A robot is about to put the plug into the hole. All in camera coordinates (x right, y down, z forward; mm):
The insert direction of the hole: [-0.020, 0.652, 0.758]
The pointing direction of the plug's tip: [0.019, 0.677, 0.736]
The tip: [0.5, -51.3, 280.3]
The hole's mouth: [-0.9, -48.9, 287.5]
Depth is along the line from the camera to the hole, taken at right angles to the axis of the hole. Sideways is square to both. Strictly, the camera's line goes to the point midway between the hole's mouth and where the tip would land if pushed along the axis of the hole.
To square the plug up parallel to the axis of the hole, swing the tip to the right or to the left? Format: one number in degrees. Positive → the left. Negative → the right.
2
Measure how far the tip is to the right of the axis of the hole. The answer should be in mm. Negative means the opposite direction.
1
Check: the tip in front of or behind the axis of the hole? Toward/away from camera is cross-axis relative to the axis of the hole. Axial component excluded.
In front
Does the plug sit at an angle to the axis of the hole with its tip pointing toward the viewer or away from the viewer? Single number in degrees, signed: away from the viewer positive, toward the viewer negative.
-2
